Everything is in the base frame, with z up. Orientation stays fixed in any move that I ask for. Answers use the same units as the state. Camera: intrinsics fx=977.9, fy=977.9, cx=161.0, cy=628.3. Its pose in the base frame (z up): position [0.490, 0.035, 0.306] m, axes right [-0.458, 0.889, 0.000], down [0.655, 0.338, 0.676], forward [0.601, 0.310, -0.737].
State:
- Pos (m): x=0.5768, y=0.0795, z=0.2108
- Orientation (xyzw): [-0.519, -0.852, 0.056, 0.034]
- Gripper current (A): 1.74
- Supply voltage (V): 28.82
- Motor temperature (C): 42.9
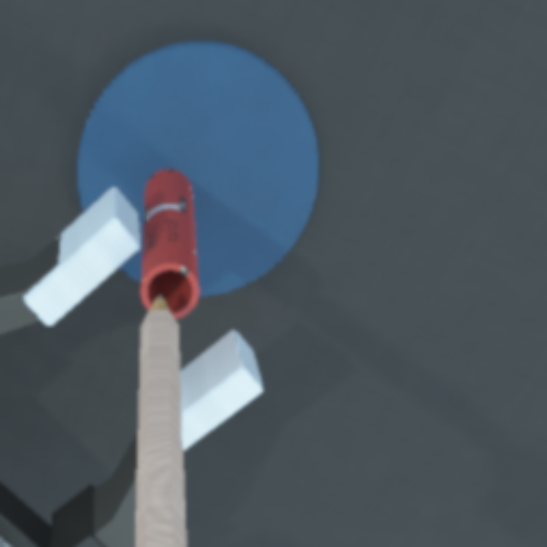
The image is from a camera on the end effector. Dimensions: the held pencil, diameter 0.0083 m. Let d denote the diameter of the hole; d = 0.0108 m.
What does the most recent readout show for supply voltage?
28.82 V
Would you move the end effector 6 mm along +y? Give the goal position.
x=0.5768, y=0.0855, z=0.2108
